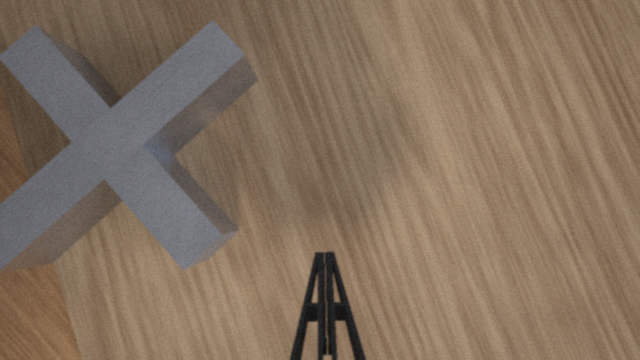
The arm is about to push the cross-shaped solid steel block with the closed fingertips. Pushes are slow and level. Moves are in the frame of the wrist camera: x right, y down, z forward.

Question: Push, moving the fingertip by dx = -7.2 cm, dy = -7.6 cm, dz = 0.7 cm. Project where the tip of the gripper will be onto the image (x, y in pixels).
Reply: [164, 84]

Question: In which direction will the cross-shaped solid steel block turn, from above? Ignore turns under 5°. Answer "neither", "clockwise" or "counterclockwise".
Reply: counterclockwise

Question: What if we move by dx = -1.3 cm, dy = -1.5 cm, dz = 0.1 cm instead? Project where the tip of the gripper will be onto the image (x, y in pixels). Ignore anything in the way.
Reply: [294, 221]
